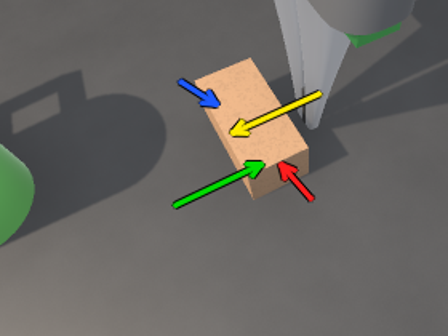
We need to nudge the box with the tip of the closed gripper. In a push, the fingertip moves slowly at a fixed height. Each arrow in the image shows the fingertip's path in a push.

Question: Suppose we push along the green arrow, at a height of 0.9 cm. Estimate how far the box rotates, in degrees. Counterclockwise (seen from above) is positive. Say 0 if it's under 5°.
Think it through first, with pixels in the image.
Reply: The push goes from (175, 205) to (261, 164).
In the image, it goes mostly right.
The center of mass is at (252, 127). Projected to the push's height, it's at (253, 132).
The push's line passes below the center of mass.
Pushing right, below the center of mass, turns it counterclockwise.
Answer: 18
